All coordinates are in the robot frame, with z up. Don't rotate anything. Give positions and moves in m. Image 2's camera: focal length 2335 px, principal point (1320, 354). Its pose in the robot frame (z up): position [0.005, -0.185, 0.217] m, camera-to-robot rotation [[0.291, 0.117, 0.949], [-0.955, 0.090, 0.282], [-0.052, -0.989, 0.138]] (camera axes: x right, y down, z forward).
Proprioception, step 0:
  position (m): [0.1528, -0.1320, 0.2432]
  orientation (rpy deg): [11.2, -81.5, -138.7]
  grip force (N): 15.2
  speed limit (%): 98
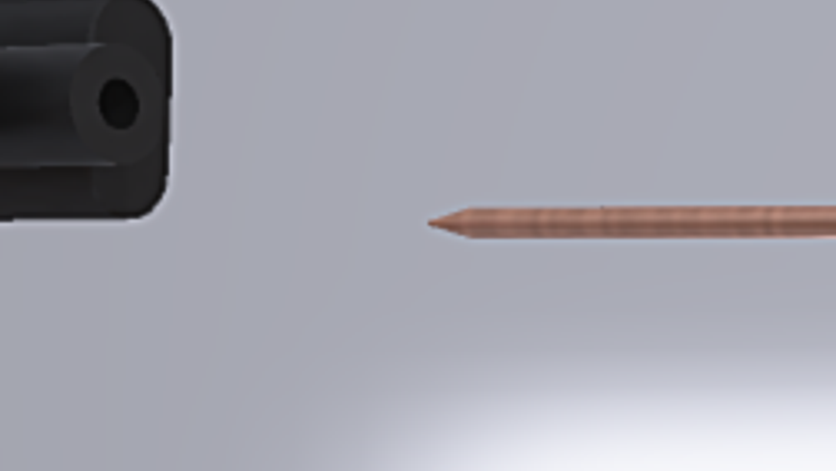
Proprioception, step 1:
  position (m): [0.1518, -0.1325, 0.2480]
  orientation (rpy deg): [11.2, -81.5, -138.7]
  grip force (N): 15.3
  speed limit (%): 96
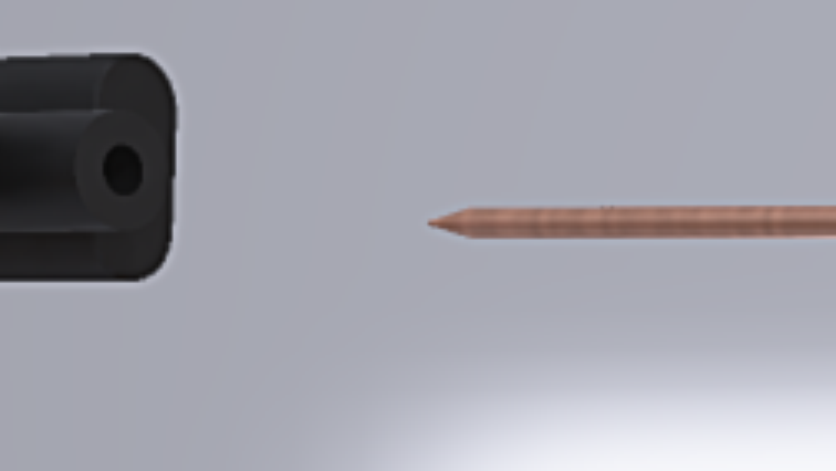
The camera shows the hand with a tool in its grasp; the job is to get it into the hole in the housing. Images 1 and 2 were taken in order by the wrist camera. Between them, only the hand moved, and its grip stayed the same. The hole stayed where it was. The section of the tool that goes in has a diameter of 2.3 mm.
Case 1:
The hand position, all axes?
[0.1518, -0.1325, 0.2480]
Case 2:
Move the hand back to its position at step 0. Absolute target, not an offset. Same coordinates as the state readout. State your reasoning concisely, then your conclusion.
Now at [0.1518, -0.1325, 0.2480]
Move by [0.0010, 0.0005, -0.0048]
x: 0.1518 + 0.0010 = 0.1528
y: -0.1325 + 0.0005 = -0.1320
z: 0.2480 - 0.0048 = 0.2432
Answer: [0.1528, -0.1320, 0.2432]
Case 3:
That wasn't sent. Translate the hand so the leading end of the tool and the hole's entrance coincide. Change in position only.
[-0.0003, 0.0270, 0.0069]
